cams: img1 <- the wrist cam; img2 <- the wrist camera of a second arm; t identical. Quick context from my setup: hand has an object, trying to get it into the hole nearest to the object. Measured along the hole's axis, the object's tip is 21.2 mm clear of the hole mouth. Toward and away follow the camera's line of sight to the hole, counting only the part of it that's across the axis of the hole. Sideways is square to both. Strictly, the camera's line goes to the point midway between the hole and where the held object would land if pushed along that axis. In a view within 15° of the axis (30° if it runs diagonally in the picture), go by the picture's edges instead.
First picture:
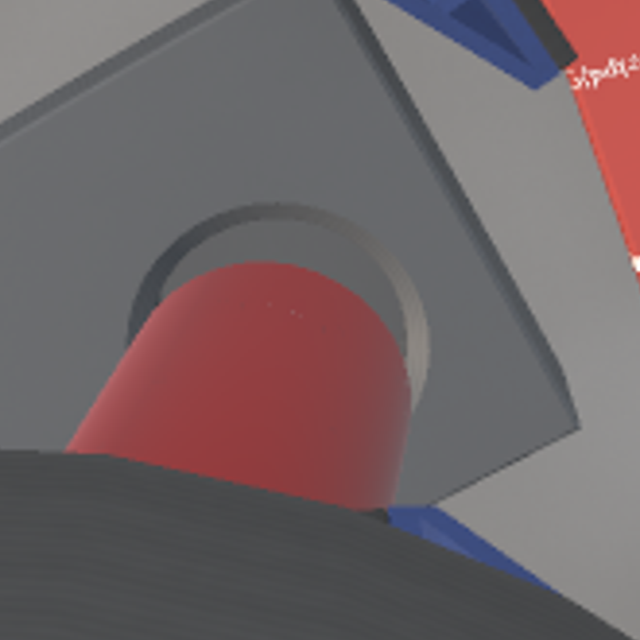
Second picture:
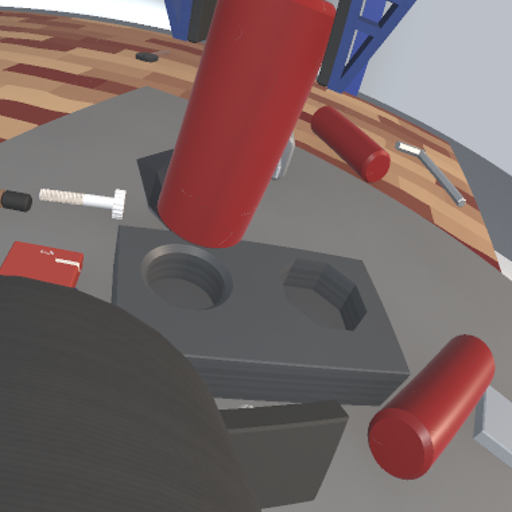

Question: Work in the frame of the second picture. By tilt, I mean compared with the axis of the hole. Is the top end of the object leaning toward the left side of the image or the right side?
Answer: Right side

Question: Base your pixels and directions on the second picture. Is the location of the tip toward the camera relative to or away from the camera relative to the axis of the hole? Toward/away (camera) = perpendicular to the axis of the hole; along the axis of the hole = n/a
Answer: Toward

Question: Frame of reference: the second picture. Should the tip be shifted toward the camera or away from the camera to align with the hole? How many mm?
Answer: Away, 2.8 mm
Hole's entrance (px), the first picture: [277, 350]
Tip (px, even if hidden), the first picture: [270, 392]
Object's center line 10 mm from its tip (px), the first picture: [253, 435]
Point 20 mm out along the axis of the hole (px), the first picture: [269, 421]
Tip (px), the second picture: [199, 222]
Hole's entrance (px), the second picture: [187, 274]
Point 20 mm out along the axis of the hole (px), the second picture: [202, 221]
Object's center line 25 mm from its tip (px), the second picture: [231, 140]
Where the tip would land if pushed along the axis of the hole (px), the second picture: [183, 279]
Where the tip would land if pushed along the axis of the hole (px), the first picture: [278, 320]

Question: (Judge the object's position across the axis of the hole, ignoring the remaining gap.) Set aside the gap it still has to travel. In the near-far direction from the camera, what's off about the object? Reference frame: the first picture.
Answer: It's too near the camera.
